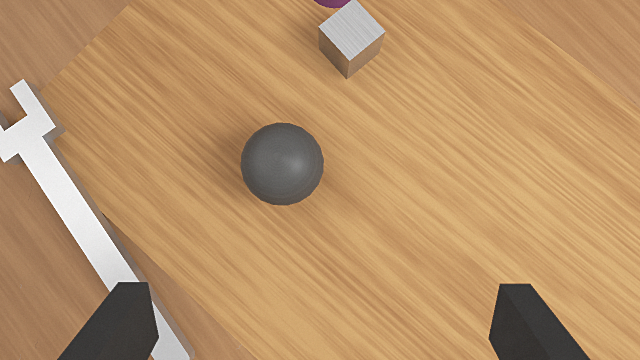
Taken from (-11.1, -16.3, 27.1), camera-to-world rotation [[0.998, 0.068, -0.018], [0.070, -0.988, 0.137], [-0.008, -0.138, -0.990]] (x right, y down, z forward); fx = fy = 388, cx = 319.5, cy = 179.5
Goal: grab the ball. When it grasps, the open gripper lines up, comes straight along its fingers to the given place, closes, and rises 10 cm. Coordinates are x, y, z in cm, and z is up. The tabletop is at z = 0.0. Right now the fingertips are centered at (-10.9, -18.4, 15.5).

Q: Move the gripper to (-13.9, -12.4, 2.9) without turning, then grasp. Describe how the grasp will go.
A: It's held firmly, and lifts cleanly.

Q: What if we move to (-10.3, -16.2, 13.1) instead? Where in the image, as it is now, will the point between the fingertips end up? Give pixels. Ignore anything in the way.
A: (346, 231)

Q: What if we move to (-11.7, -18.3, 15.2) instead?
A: (297, 298)

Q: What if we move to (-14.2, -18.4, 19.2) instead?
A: (155, 330)

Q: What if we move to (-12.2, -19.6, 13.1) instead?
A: (284, 326)

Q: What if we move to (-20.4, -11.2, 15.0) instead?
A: (55, 60)

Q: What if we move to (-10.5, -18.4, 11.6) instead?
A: (333, 289)
